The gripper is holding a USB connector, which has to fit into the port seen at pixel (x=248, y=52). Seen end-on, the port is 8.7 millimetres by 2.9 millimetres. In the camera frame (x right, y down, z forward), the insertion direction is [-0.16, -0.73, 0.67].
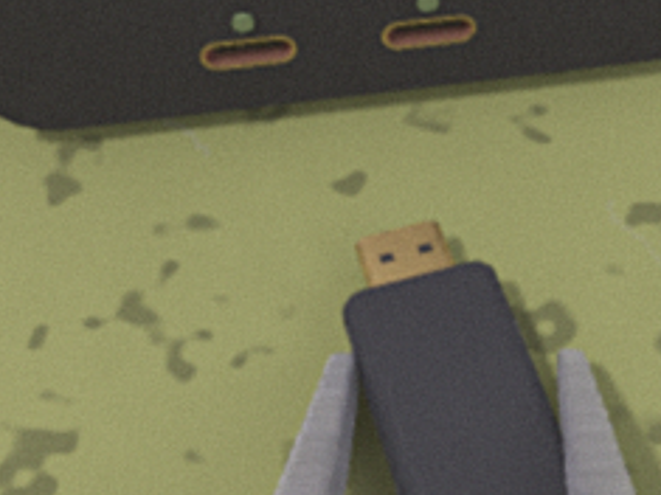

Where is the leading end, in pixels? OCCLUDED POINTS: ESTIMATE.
[397, 235]
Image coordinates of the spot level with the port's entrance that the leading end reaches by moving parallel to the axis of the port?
[374, 87]
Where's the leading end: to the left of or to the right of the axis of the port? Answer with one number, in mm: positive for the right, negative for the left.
+12
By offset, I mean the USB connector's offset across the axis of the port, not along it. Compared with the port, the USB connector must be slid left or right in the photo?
Left
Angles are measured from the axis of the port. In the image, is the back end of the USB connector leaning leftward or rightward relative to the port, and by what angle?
Rightward, 9°
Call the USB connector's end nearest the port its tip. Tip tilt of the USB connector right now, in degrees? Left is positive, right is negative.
+9°
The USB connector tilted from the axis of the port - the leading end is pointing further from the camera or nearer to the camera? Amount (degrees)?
1° further
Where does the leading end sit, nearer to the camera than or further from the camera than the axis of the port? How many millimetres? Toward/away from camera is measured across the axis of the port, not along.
7 mm further
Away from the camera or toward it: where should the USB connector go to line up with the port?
Toward it
